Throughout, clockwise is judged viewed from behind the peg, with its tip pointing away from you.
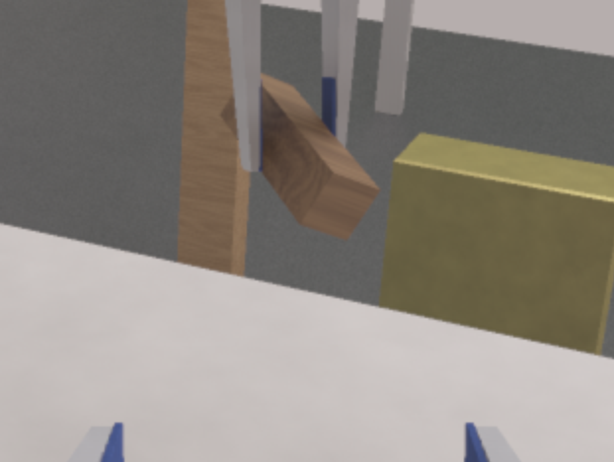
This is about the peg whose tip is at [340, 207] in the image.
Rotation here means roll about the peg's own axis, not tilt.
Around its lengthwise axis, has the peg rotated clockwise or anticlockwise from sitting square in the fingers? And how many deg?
25° anticlockwise
